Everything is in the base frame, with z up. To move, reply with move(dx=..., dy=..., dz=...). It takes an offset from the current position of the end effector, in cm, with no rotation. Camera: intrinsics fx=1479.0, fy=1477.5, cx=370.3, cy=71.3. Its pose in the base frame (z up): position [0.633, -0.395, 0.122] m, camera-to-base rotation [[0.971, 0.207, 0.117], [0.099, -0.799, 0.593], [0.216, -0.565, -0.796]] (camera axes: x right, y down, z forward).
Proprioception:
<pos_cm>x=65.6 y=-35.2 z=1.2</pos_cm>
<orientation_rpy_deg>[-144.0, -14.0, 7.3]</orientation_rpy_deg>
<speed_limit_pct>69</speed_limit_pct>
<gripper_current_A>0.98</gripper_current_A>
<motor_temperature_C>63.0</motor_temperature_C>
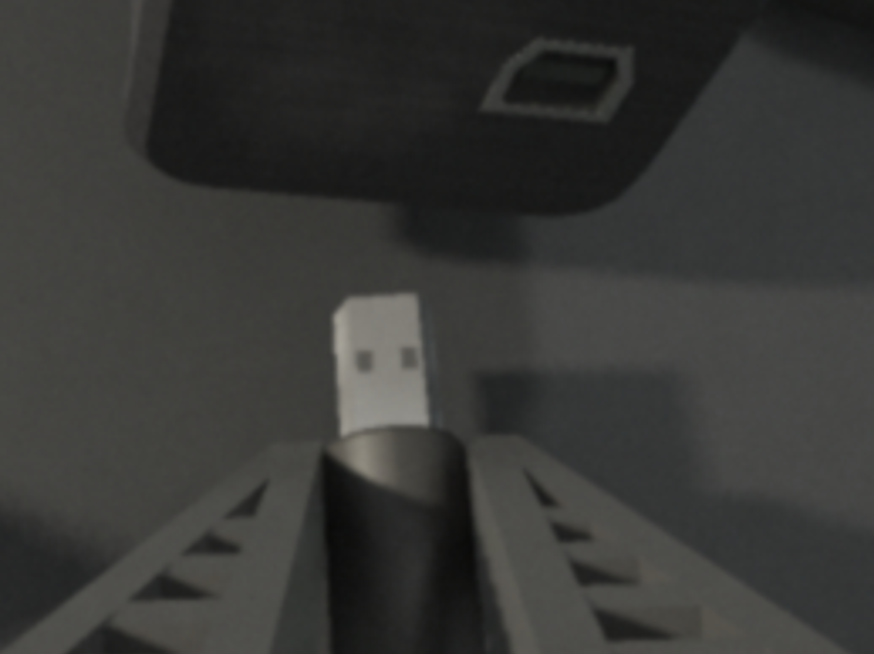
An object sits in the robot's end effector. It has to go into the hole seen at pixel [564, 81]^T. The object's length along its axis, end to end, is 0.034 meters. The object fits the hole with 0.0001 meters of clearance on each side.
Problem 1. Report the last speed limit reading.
69%

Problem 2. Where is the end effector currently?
x=65.6 y=-35.2 z=1.2

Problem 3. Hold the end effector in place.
move(dx=0.0, dy=0.0, dz=0.0)

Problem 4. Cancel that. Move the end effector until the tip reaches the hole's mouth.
move(dx=0.8, dy=1.1, dz=2.2)
